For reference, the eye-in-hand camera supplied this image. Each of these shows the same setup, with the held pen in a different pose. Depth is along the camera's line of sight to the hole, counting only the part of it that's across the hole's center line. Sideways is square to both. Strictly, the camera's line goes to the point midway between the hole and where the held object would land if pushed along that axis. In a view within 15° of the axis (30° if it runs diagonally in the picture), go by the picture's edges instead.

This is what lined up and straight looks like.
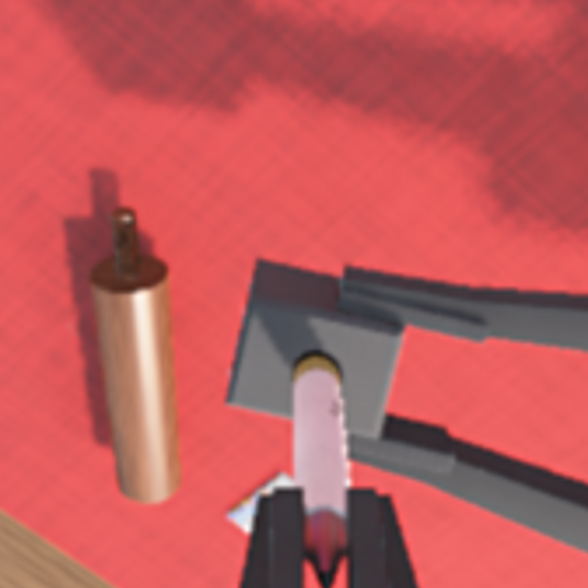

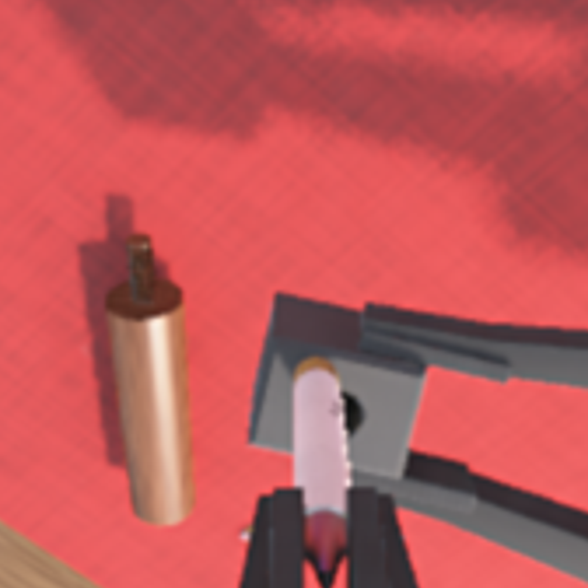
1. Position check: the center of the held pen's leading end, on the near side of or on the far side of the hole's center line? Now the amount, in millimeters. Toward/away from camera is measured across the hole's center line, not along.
near side, 9 mm

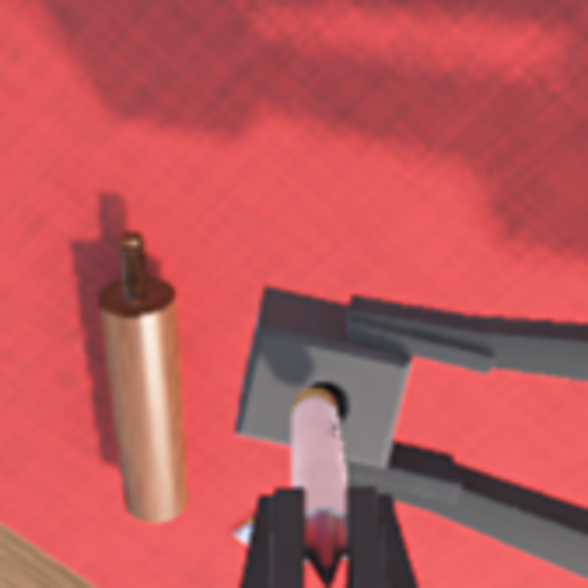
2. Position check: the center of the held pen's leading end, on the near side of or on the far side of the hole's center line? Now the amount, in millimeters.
near side, 1 mm

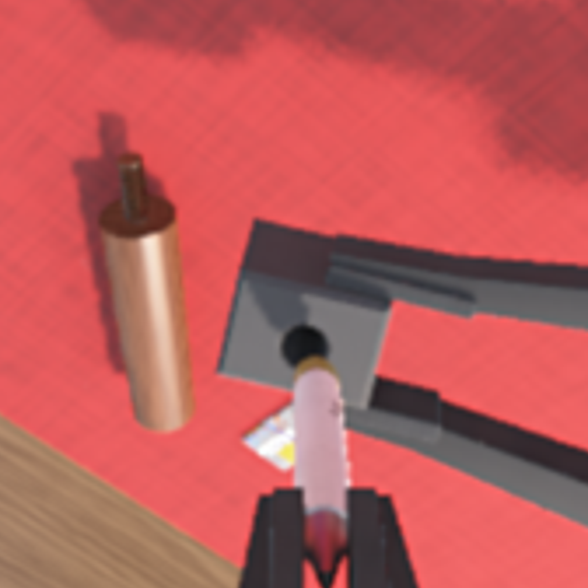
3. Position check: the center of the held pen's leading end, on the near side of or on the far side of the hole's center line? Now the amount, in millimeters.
far side, 4 mm

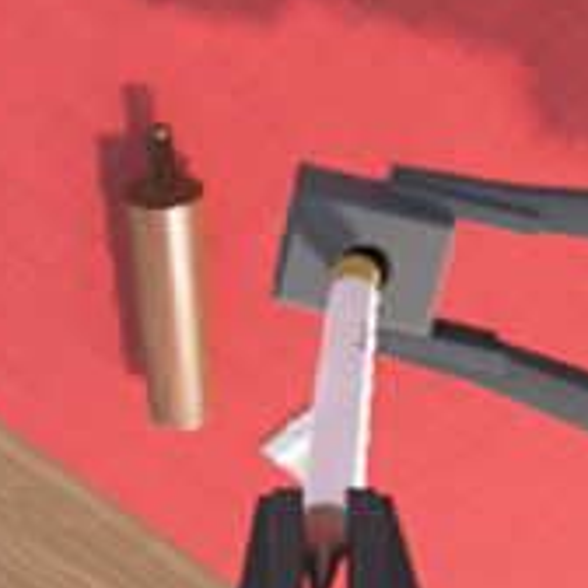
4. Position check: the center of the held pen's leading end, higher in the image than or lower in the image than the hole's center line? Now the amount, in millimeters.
lower, 1 mm

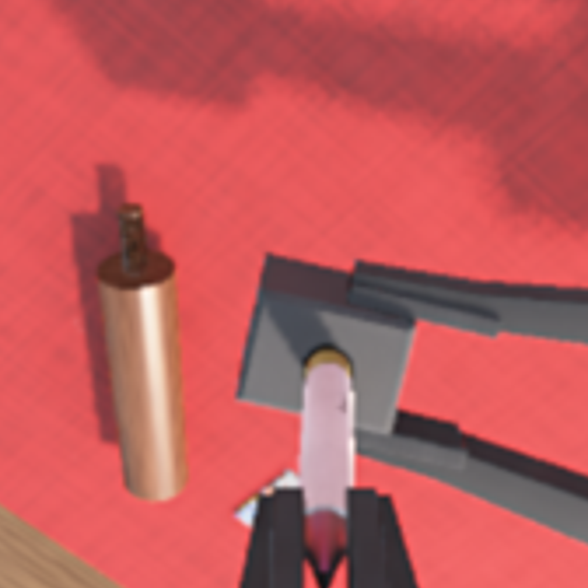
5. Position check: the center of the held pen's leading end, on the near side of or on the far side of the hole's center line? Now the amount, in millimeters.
0 mm

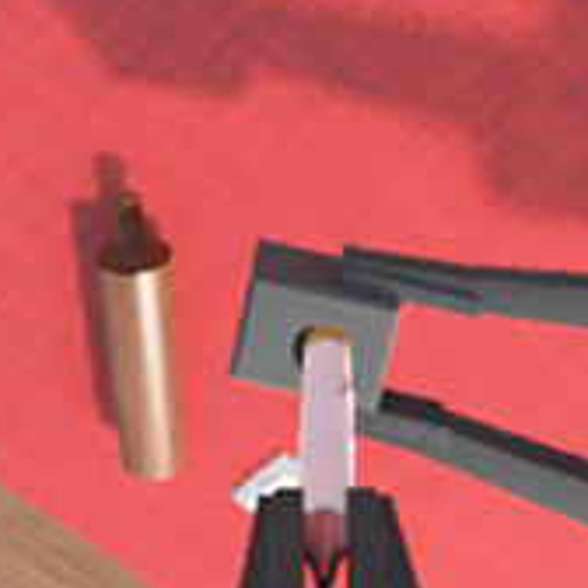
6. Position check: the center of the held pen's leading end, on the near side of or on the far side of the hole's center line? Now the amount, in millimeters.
near side, 5 mm

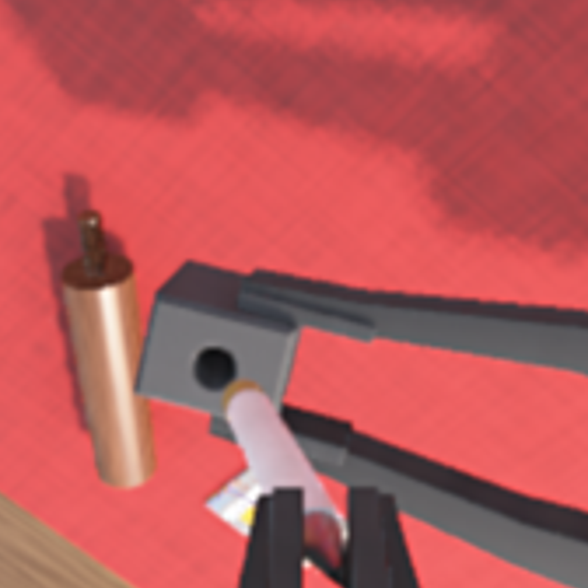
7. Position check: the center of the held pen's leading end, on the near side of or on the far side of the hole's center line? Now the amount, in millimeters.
near side, 5 mm
